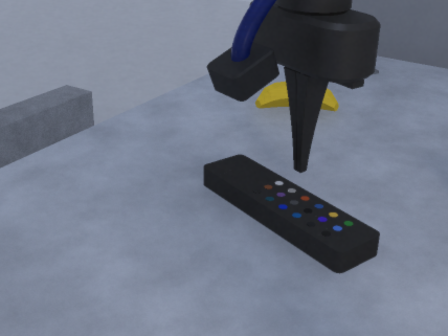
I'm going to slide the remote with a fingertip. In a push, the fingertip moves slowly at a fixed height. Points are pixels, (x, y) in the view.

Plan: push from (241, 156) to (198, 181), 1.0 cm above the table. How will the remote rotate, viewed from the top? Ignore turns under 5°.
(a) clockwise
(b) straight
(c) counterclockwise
c
